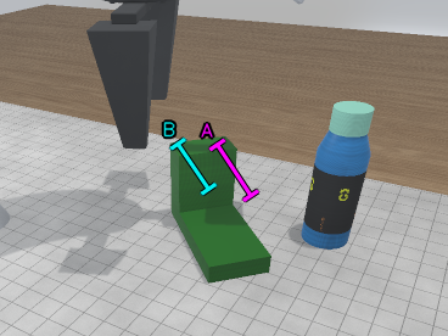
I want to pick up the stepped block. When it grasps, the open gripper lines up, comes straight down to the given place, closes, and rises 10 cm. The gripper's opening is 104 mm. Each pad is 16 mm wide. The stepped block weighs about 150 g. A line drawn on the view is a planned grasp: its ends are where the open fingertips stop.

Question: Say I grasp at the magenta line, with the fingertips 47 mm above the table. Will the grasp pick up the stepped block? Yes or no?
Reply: Yes
